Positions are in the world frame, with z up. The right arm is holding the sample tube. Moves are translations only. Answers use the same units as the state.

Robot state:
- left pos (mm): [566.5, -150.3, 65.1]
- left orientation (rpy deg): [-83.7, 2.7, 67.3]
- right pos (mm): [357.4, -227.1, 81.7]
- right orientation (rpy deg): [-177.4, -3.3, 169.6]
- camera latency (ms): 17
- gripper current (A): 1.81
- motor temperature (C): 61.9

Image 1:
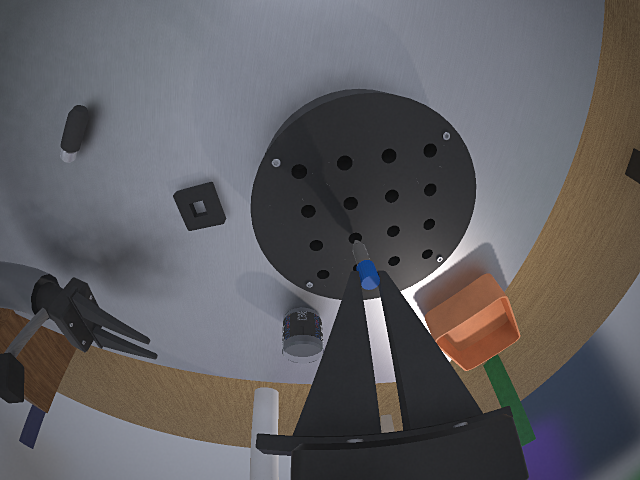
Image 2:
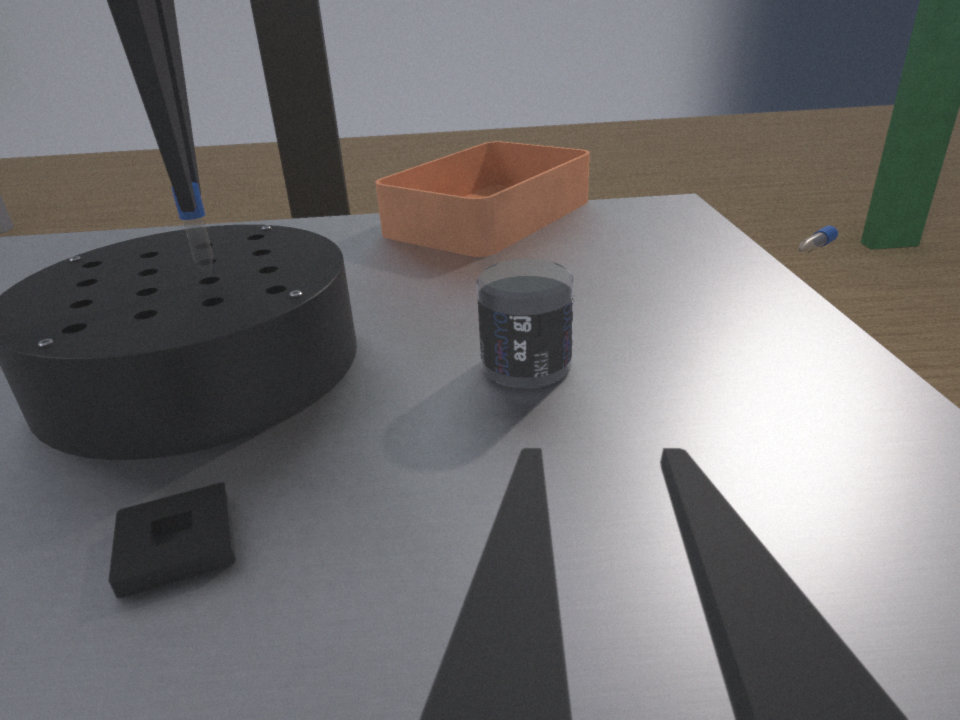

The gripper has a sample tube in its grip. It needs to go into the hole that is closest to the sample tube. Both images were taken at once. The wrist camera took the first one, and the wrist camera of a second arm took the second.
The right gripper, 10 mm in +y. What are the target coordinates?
[357.4, -217.1, 81.7]
